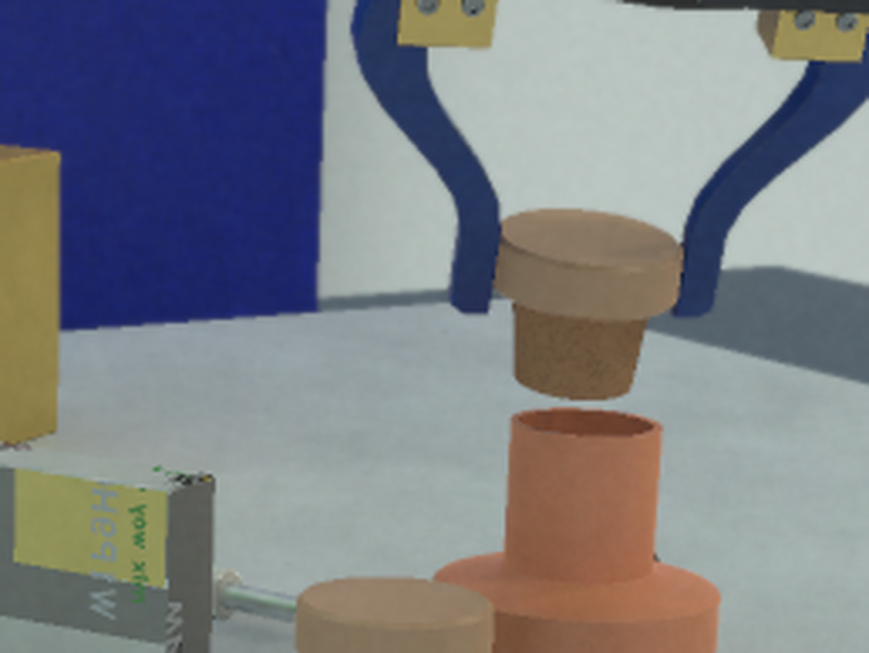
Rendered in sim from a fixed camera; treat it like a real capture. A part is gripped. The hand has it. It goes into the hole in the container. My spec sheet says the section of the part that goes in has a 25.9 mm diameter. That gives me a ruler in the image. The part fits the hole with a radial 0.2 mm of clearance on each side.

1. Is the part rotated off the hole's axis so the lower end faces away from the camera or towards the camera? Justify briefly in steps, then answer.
If it were straight, the part would be seen about 80° from end-on
It's seen about 71° from end-on
Its top leans 80 - 71 = 9° towards the camera, so its lower end points away from the camera
Final answer: away
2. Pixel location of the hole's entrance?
(586,422)
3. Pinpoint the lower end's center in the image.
(572,379)
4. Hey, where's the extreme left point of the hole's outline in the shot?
(519,418)
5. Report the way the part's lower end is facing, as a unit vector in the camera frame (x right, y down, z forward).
[-0.11, 0.87, 0.48]
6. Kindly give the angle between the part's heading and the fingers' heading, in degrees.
12
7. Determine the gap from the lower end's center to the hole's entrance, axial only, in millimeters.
8.4
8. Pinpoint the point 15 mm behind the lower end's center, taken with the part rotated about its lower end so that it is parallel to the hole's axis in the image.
(577,301)
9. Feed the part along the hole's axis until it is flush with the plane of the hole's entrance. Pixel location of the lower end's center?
(570,423)
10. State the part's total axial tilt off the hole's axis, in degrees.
10
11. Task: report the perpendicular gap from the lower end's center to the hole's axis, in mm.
3.6
